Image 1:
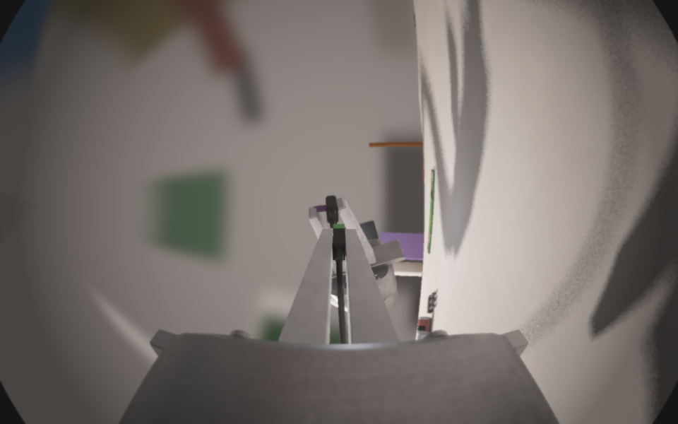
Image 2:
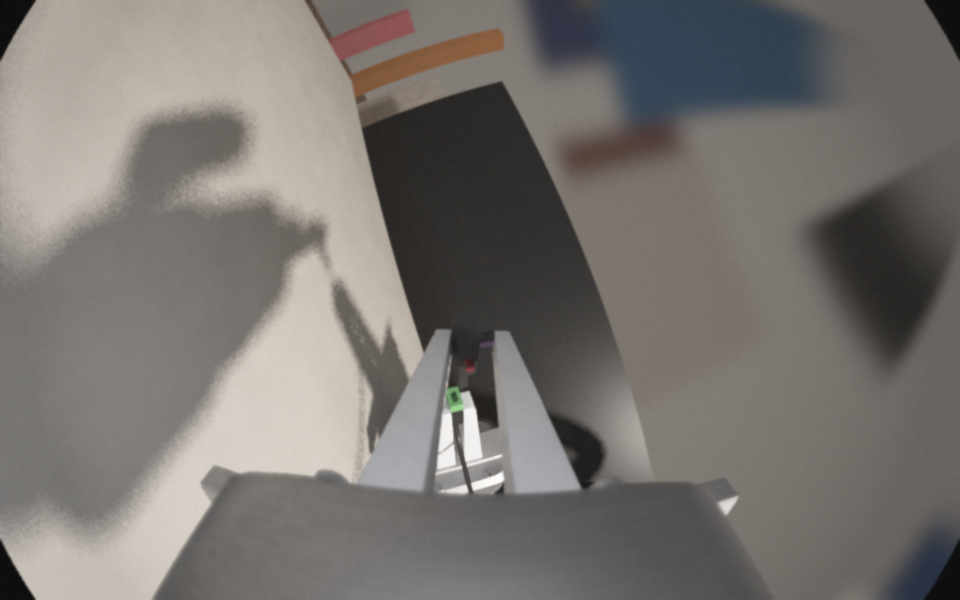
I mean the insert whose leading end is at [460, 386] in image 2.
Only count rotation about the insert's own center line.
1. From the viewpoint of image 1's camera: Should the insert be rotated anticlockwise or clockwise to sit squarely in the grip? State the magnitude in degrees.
anticlockwise, 15.2°
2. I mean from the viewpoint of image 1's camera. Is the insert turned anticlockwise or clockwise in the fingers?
clockwise
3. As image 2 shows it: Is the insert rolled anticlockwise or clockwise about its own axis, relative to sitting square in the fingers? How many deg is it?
anticlockwise, 15.2°
